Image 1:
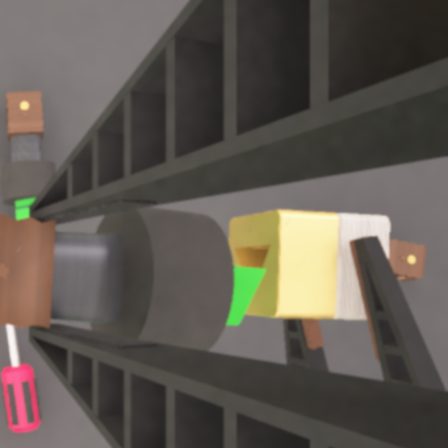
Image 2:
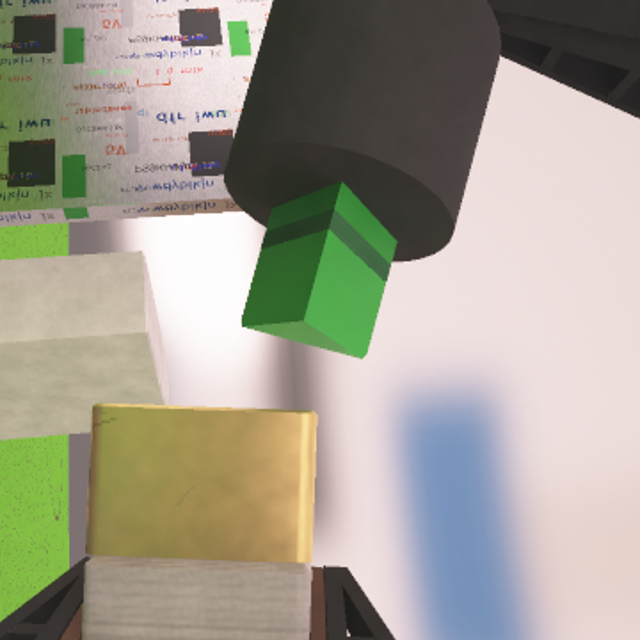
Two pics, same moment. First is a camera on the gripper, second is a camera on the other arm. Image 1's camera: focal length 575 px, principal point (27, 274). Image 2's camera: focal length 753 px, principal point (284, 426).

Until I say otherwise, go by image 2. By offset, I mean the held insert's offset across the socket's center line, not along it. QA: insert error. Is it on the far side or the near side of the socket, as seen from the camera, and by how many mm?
Near side, 7.9 mm
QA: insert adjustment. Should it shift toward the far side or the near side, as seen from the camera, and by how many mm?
Far side, 7.9 mm
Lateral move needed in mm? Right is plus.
-11.4 mm
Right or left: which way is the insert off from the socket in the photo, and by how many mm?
Right, 11.4 mm
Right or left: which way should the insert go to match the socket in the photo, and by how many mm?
Left, 11.4 mm
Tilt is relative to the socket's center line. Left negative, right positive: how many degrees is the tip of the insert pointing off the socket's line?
-13°
